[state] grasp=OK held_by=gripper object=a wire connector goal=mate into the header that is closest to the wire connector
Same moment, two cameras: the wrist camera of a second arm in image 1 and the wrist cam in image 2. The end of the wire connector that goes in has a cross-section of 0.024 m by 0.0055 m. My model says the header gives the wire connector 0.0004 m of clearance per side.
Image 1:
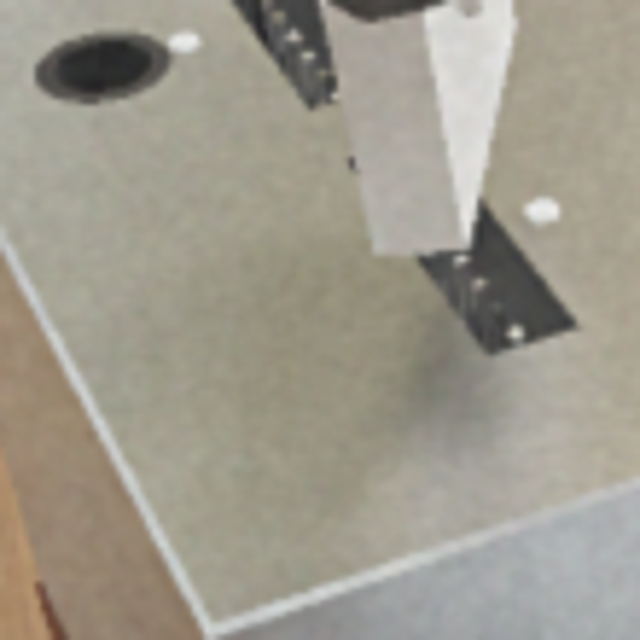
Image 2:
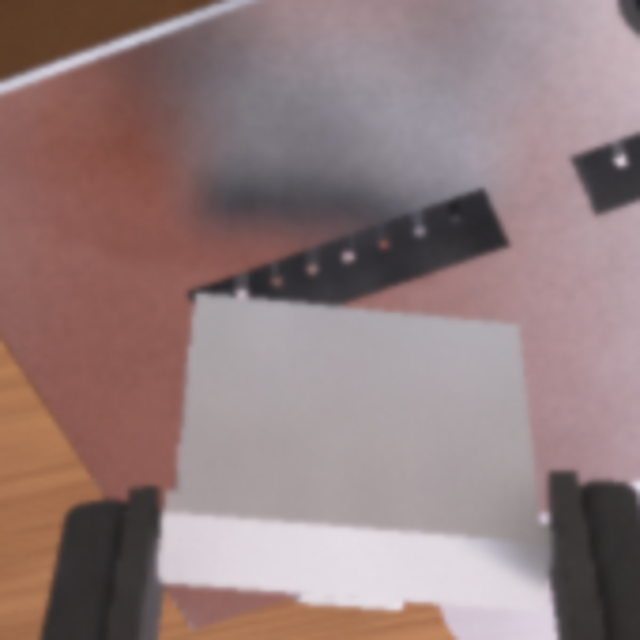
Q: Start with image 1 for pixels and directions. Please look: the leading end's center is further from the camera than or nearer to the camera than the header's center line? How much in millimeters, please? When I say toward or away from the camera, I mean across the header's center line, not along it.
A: 0 mm
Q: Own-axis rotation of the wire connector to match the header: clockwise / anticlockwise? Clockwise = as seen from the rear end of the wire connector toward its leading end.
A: Anticlockwise
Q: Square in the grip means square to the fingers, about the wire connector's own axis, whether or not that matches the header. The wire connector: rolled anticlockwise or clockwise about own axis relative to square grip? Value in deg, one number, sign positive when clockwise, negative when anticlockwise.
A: +9
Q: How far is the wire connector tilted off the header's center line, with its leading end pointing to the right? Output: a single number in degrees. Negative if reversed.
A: +2
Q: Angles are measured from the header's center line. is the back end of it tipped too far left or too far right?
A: left
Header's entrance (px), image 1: (458, 240)
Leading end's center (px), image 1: (448, 137)
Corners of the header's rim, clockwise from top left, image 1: (344, 159), (431, 134), (581, 327), (488, 357)
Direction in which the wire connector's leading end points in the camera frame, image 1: [0.03, 0.72, 0.69]
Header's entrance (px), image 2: (348, 269)
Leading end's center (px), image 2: (353, 335)
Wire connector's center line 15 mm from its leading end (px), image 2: (355, 471)
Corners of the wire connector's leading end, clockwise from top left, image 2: (196, 290), (518, 322), (505, 379), (188, 349)
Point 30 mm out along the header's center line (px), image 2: (364, 552)
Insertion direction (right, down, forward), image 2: [-0.10, -0.53, 0.84]
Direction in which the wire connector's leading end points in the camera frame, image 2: [-0.08, -0.50, 0.86]
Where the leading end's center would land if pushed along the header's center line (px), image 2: (350, 271)
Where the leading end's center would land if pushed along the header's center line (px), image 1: (462, 238)
